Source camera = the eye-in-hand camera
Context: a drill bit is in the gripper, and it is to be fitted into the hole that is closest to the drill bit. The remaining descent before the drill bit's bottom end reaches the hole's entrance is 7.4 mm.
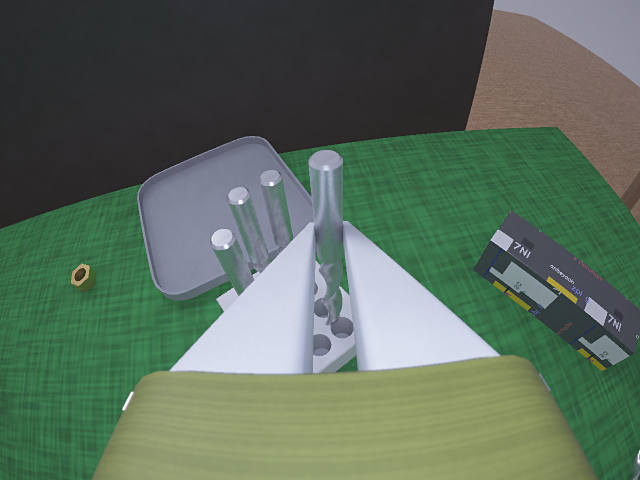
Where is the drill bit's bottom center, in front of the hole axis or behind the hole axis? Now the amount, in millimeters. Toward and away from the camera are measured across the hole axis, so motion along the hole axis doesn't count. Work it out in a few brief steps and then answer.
Bottom at [332, 319], hole at [342, 327]
Gap along the axis ≈ 7.4 mm
Pushed straight in, it lands at [333, 323]
Its miss has a component of 3.9 px away from the viewer
Scale that way ≈ 1.32 px/mm
Offset = 3.9 / 1.32 = 3.0 mm
Final answer: behind, 3.0 mm
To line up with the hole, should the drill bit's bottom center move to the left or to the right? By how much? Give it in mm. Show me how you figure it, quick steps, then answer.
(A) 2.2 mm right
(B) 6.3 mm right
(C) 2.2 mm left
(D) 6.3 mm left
Bottom at [332, 319], hole at [342, 327]
Gap along the axis ≈ 7.4 mm
Pushed straight in, it lands at [333, 323]
Its miss has a component of 9.1 px to the left
Scale that way ≈ 1.44 px/mm
Offset = 9.1 / 1.44 = 6.3 mm
Final answer: B
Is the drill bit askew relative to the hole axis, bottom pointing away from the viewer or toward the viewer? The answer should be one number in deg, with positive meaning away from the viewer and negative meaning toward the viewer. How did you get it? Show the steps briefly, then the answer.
If it were straight, the drill bit would be seen about 23° from end-on
It's seen about 27° from end-on
Its top leans 27 - 23 = 4° away from the viewer, so its bottom points toward the viewer
Final answer: -4
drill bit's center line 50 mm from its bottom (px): [331, 278]
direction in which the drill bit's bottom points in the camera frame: [0.04, 0.65, 0.76]
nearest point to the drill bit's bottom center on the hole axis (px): [342, 323]
